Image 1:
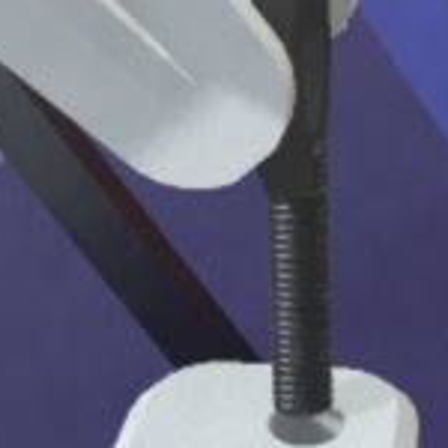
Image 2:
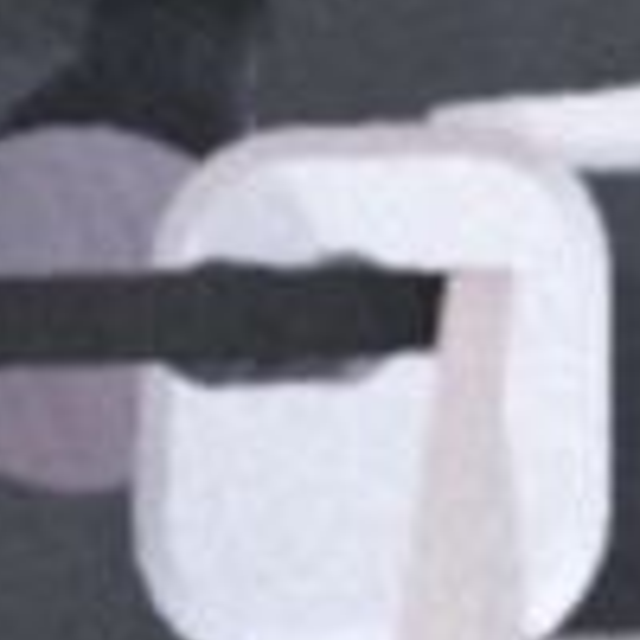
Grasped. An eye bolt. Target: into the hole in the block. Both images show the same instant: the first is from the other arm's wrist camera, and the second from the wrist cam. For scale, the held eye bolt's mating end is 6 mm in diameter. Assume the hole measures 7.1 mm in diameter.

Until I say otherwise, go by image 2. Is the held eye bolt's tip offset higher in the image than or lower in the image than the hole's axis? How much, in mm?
1 mm lower

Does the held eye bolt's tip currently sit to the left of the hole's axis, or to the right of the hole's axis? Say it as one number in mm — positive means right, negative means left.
-1

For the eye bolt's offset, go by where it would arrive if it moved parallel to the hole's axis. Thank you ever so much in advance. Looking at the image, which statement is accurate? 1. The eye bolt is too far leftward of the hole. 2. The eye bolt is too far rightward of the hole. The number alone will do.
1

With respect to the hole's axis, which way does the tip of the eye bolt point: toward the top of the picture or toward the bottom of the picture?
Up

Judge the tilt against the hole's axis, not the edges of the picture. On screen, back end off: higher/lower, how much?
Lower, 2°
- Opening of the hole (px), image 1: (307, 422)
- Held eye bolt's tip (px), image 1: (303, 404)
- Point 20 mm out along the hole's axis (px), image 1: (307, 239)
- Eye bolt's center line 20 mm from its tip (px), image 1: (298, 211)
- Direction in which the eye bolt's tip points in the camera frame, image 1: [-0.01, 0.96, 0.27]
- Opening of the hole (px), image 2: (339, 316)
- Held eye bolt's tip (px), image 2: (317, 325)
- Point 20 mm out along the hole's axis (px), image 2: (311, 295)
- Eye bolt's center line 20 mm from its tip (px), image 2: (240, 323)
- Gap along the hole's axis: 1 mm
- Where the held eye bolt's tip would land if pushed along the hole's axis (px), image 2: (319, 326)
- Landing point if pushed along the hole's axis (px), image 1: (303, 414)

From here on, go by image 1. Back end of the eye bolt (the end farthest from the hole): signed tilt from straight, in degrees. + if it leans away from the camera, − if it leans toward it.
7°

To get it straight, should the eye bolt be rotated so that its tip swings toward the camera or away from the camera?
Away from the camera

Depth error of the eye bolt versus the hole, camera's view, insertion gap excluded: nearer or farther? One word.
farther

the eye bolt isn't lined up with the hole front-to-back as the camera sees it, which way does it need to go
forward, toward the camera
